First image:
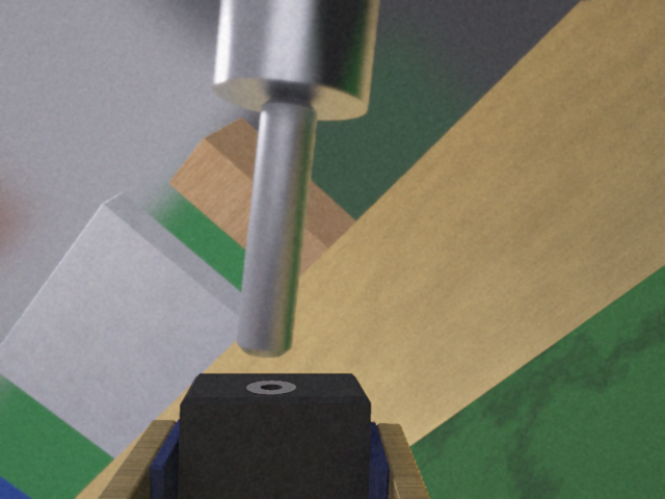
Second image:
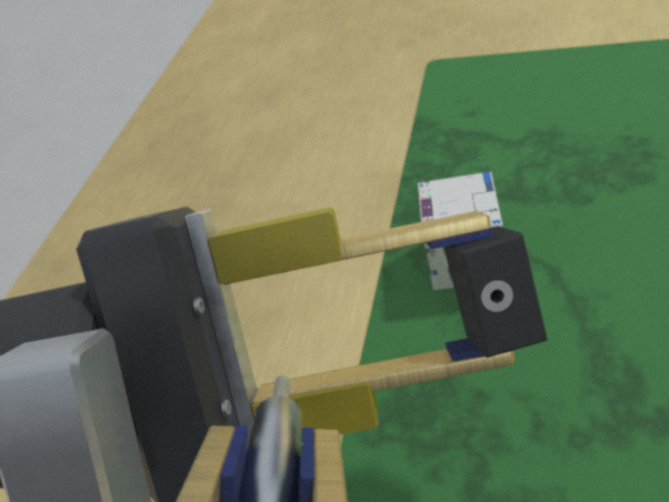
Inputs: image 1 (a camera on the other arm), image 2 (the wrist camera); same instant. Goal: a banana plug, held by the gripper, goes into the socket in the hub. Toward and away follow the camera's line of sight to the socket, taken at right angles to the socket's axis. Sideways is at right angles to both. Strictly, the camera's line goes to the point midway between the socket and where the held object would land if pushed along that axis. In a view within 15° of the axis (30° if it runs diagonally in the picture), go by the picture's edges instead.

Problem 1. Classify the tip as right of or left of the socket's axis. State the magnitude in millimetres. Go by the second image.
64.4 mm left

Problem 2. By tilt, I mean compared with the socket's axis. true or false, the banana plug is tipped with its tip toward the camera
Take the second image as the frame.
true

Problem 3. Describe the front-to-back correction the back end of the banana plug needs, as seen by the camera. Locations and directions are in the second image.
Leaning toward the camera

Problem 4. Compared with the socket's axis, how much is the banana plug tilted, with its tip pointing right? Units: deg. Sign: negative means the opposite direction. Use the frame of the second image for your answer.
2.4

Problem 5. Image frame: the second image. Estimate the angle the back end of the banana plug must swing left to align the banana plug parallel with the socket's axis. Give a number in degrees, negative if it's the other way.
-2.4
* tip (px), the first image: (263, 352)
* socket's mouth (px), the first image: (271, 387)
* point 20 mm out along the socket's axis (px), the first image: (273, 284)
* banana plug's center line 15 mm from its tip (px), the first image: (286, 144)
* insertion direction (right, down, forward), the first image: [-0.02, 1.00, 0.01]
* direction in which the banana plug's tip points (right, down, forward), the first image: [-0.11, 0.99, 0.03]
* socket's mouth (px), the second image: (497, 296)
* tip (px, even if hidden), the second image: (282, 381)
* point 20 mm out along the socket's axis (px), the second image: (522, 313)
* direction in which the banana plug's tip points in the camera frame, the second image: [-0.04, -0.23, 0.97]
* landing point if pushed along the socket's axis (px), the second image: (286, 355)
